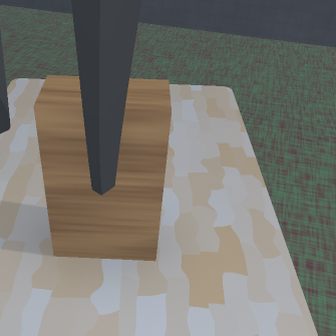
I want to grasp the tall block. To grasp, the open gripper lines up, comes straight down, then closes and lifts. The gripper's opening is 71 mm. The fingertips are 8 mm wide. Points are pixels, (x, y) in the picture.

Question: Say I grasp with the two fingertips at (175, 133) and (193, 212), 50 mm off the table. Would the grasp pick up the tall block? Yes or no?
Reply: No
